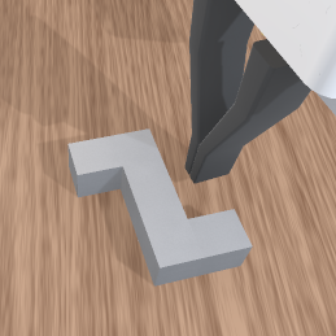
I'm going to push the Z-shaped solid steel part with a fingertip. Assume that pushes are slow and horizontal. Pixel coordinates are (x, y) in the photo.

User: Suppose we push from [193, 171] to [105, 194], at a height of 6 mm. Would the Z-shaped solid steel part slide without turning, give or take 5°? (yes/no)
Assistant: no

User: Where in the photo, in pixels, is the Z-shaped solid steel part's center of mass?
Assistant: [151, 203]
